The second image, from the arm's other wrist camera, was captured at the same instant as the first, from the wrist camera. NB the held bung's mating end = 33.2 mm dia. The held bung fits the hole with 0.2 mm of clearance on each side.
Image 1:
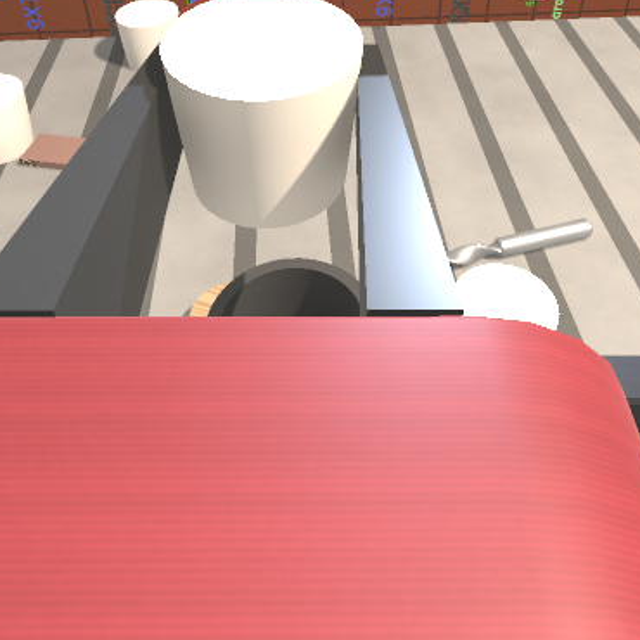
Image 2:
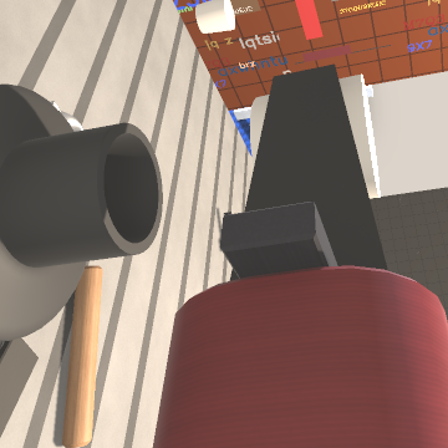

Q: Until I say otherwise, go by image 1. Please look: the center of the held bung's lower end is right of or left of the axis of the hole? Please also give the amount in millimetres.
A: Left, 3 mm
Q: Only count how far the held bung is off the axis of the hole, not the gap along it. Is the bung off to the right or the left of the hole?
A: It's off to the left.
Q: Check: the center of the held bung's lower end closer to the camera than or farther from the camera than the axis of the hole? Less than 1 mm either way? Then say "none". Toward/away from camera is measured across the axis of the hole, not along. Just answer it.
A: Farther
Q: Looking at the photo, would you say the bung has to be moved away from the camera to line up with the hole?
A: No
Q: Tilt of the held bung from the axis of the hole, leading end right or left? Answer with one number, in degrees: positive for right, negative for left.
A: -1
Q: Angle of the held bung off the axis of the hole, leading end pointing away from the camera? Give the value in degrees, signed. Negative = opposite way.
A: 2
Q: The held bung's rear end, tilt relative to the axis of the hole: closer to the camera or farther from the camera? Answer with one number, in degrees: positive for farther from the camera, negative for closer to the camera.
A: -2
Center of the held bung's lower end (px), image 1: [270, 171]
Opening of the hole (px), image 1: [292, 324]
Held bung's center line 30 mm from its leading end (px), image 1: [263, 46]
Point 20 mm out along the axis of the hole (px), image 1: [288, 264]
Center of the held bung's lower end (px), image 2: [265, 148]
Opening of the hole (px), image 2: [133, 186]
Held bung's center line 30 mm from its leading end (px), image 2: [366, 135]
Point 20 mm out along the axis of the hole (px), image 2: [194, 177]
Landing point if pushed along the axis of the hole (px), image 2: [132, 170]
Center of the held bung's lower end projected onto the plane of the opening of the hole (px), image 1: [279, 309]
